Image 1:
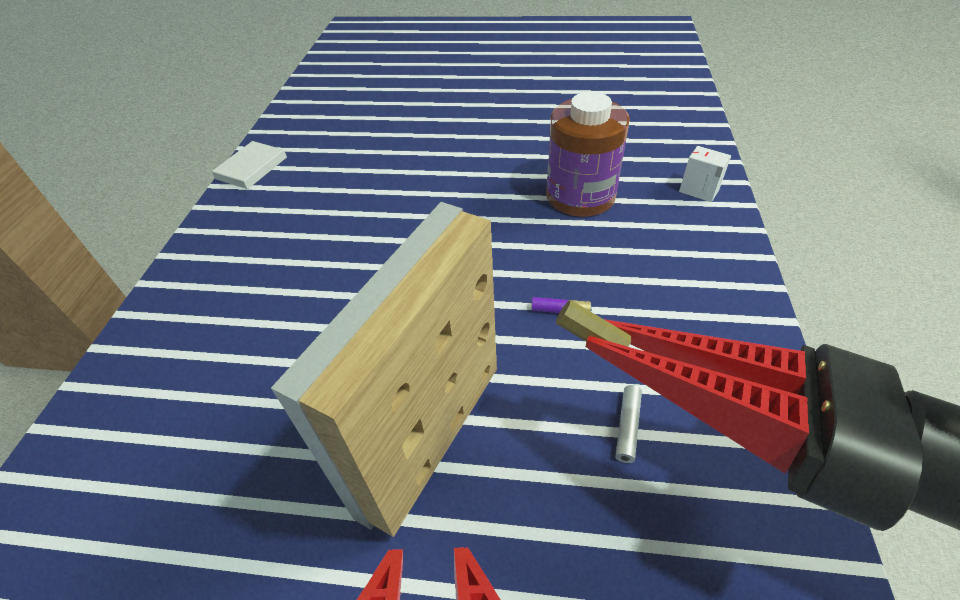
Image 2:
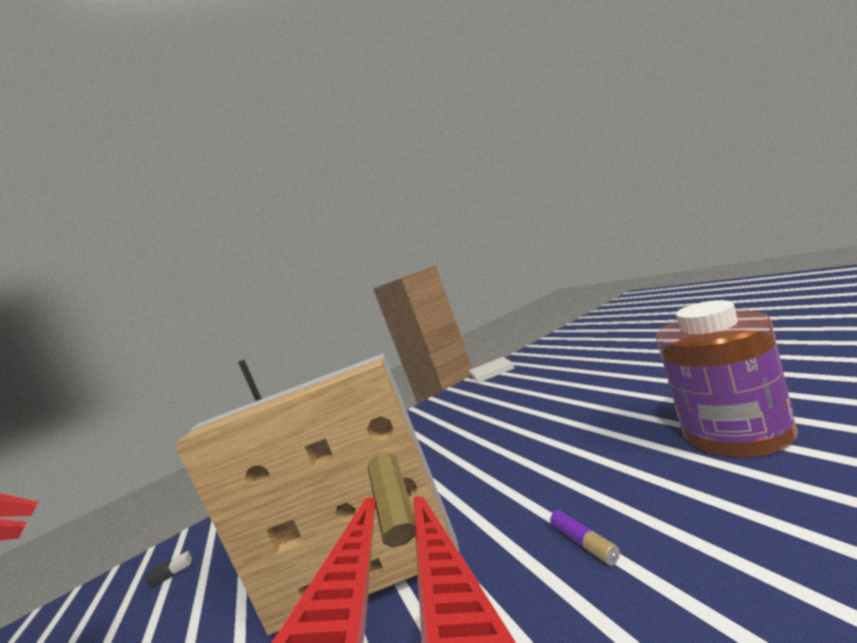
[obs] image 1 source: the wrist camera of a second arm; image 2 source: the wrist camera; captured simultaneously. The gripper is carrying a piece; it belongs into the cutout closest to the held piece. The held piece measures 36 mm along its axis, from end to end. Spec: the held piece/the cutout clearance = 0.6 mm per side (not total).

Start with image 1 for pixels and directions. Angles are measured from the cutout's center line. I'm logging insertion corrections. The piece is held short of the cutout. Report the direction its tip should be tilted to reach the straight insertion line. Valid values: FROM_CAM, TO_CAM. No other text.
FROM_CAM
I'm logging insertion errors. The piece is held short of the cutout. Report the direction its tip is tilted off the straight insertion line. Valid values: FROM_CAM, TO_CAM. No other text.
TO_CAM
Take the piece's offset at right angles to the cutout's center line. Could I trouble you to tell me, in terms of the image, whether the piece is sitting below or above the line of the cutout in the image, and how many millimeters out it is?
Above, 2.8 mm
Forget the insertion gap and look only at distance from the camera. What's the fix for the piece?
Move it toward the camera.
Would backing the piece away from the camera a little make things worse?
Yes
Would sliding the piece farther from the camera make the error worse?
Yes
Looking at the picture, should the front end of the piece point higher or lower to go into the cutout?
lower
